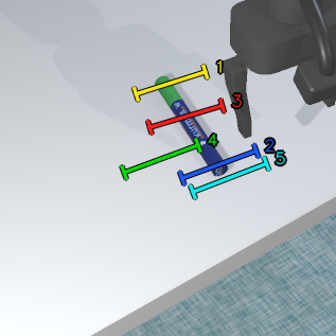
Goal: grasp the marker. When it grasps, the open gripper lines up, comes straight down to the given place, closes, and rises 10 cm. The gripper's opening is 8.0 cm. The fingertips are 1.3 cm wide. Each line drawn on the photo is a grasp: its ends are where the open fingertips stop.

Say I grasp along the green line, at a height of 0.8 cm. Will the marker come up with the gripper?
No
